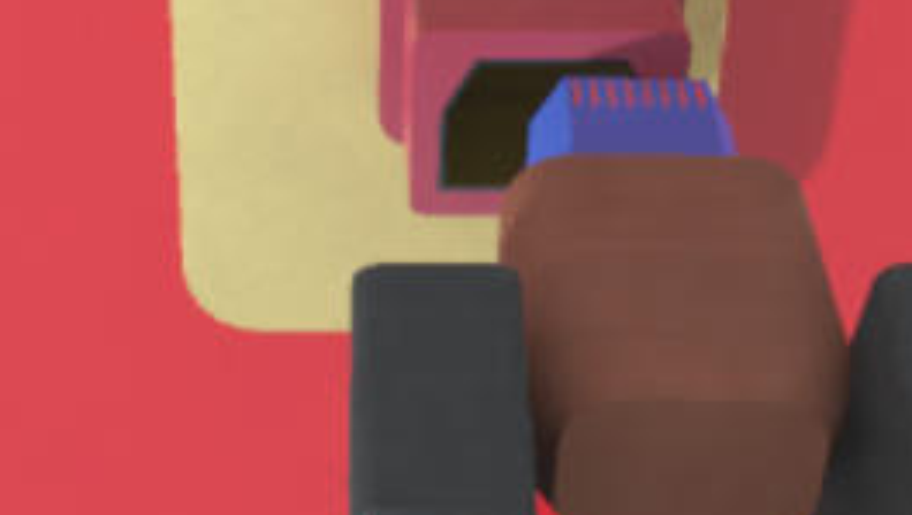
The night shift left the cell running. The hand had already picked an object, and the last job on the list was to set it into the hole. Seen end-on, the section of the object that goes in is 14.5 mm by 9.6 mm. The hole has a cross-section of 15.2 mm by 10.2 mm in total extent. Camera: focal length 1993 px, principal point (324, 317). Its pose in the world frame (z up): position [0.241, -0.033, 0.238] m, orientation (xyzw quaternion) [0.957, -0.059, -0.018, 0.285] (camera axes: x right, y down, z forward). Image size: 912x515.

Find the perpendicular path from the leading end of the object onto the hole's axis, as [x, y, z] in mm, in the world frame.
[-5.8, 0.5, 0.0]
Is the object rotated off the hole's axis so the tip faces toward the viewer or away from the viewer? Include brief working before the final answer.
Tip at (628, 133)
30 mm back along its center line: (675, 392)
If it were straight, that would be at (691, 365)
The difference has a component of 23.5 px away from the viewer
At about 13.22 px/mm, that's 23.5 / 13.22 = 1.8 mm
Its back end leans asin(1.8 / 30) = 3° that way, so its tip points toward the viewer
Final answer: toward
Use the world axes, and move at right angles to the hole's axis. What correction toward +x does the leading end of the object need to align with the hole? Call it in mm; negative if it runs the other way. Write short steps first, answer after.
Move to the right ≈ -5.7 mm, along [0.99, 0.15, 0.00]
Move away from the viewer ≈ -1.4 mm, along [0.15, -0.99, 0.00]
x: -5.7 × 0.99 + -1.4 × 0.15 = -5.9 mm
Final answer: -5.9
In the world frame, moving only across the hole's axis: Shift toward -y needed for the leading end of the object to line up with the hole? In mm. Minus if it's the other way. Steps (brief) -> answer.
Move to the right ≈ -5.7 mm, along [0.99, 0.15, 0.00]
Move away from the viewer ≈ -1.4 mm, along [0.15, -0.99, 0.00]
y: -5.7 × 0.15 + -1.4 × -0.99 = 0.5 mm
Final answer: -0.5
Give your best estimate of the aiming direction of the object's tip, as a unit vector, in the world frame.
[0.03, 0.07, -1.00]
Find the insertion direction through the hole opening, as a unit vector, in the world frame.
[0.00, 0.00, -1.00]
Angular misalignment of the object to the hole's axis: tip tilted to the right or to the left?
right
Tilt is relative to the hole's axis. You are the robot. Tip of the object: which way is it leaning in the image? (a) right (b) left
a
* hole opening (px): (547, 126)
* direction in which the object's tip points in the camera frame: [0.03, -0.60, 0.80]
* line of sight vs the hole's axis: 28°
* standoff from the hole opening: 1.6 mm
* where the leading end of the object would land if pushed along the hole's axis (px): (625, 123)
